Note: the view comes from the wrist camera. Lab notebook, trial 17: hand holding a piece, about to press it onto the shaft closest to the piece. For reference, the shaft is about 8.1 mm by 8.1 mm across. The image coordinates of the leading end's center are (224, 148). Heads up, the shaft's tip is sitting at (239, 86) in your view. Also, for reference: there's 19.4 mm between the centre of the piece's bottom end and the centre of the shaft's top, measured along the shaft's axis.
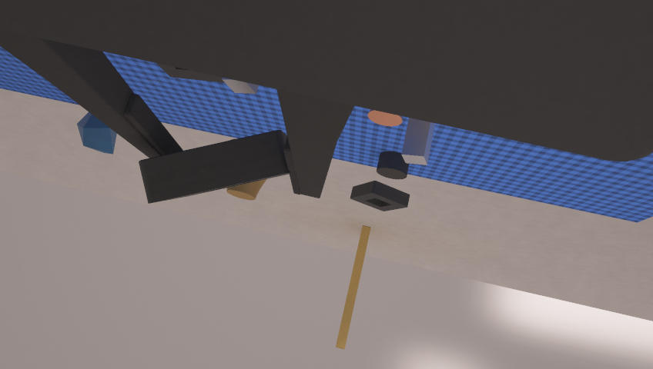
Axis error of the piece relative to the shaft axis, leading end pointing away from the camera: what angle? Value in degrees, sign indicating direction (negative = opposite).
-11
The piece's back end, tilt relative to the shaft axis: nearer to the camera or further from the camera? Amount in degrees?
11 degrees further
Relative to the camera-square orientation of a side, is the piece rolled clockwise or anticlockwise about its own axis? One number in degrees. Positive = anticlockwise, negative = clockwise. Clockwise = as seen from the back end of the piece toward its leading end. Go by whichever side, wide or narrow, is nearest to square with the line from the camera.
11
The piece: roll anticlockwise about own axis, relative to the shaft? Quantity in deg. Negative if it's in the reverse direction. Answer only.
-20
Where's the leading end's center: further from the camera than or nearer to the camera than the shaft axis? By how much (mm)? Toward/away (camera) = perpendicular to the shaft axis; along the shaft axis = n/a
4.6 mm further
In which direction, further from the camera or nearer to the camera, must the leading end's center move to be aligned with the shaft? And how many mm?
4.6 mm nearer
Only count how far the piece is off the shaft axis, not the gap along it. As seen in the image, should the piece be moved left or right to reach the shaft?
Left
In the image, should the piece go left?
Yes
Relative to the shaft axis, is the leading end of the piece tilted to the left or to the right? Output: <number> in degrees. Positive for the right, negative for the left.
-30
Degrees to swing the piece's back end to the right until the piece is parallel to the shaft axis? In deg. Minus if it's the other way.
-30
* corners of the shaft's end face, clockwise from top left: (221, 79), (244, 80), (256, 93), (234, 92)
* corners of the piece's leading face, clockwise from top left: (135, 160), (280, 128), (291, 138), (180, 163)
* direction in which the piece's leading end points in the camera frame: [-0.22, -0.98, -0.03]
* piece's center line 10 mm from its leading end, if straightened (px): (214, 178)
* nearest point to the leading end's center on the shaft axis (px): (221, 142)
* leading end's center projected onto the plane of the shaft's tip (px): (241, 93)
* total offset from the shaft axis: 4.8 mm
